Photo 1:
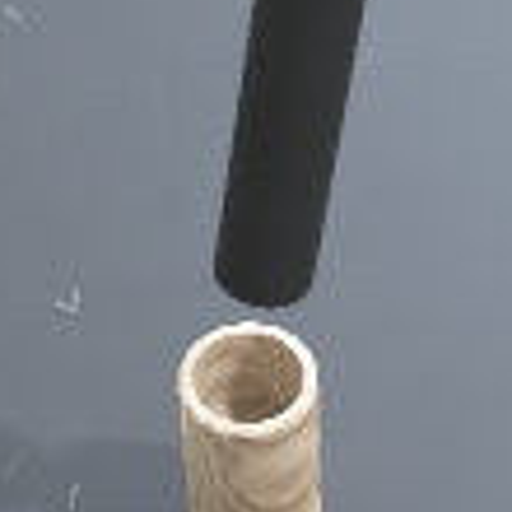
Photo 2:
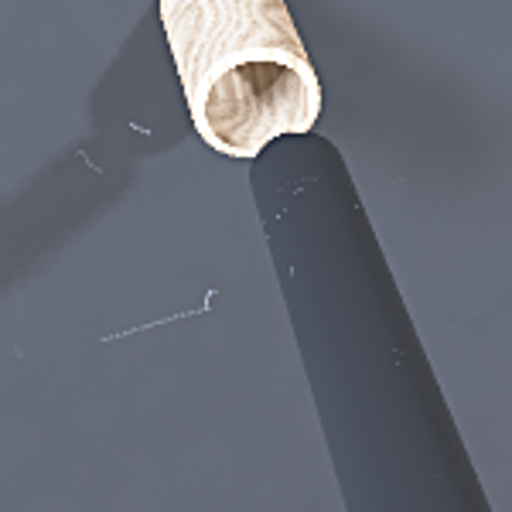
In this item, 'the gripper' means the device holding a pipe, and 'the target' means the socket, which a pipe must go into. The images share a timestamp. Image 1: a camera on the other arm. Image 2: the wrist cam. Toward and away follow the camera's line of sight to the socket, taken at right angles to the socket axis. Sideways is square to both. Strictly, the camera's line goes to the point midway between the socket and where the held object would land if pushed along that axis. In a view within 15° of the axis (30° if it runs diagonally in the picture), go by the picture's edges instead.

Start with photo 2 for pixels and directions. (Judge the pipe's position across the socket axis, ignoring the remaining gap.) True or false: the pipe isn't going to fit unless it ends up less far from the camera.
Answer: False

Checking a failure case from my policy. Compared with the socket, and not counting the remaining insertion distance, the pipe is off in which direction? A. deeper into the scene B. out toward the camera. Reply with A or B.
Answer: B

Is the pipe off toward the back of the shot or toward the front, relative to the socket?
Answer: Toward the front

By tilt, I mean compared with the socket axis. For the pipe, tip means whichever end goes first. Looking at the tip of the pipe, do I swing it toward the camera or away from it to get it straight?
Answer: Toward

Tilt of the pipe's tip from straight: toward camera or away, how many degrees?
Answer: Away, 12°

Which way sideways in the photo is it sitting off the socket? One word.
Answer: right
